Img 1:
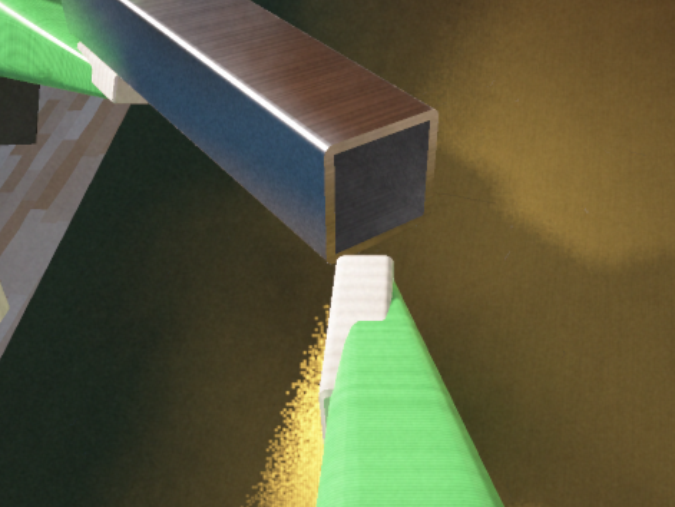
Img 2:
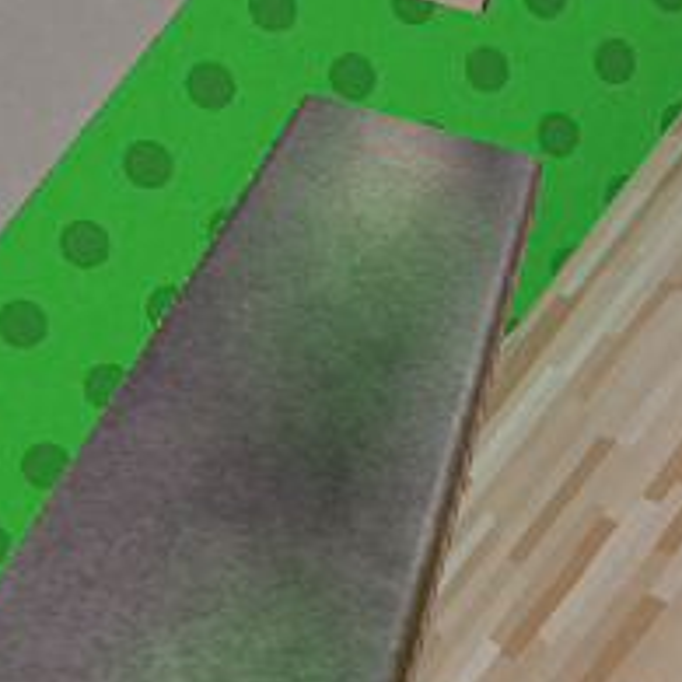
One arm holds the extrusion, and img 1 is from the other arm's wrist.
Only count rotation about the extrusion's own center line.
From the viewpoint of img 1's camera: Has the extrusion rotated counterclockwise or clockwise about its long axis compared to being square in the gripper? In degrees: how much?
16.4 degrees counterclockwise

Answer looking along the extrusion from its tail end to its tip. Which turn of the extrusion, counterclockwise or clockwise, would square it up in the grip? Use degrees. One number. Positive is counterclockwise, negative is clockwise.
+16.4
